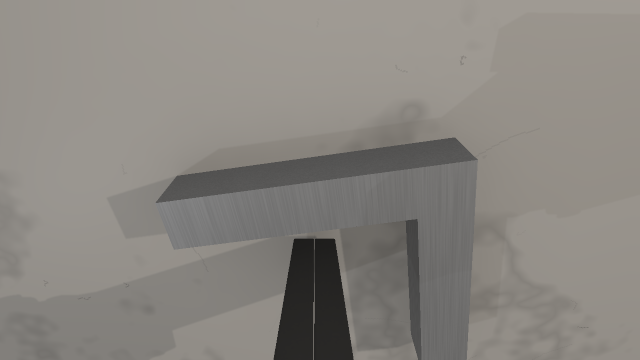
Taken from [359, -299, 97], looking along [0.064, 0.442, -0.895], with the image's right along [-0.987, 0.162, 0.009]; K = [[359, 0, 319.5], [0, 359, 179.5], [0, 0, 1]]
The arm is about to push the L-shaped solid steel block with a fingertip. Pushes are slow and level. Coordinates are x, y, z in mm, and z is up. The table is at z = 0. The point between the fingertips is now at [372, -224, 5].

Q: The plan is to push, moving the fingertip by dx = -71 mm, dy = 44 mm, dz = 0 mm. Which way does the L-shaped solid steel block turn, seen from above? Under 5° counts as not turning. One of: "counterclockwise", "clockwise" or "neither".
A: counterclockwise

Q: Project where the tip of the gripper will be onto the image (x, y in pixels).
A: [524, 331]

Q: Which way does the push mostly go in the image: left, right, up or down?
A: right
